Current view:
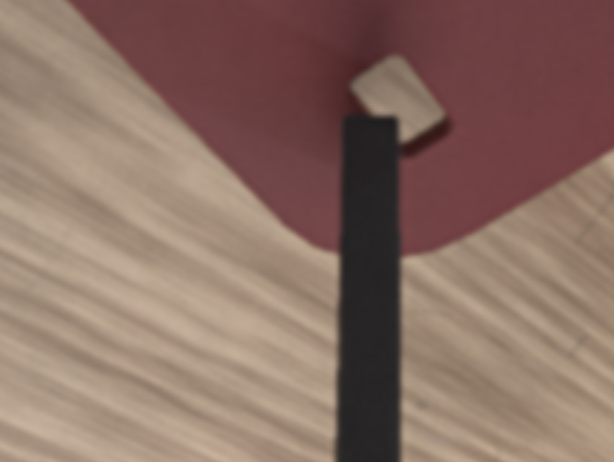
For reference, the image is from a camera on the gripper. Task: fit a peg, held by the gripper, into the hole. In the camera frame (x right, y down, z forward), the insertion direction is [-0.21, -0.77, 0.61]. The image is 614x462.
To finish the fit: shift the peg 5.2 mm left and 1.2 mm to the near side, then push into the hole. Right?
Not yet. That move goes the wrong way. Tilt the peg's rear end 13.9 degrees right and 3.4 degrees to the near side, pivoting on its tip. Roll it 30.7 degrees counterclockwise, as seen from its rear end. Shift the peg 5.2 mm right and 1.2 mm to the near side. Then push it straight in.

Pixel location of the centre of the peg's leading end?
(370, 148)

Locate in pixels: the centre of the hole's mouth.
(401, 108)

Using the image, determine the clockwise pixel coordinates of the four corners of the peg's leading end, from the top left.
(349, 113), (392, 114), (391, 181), (349, 181)

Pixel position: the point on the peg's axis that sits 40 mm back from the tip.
(368, 419)

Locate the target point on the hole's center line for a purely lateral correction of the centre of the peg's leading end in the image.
(408, 126)

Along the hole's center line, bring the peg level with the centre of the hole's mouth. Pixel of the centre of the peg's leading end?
(364, 130)
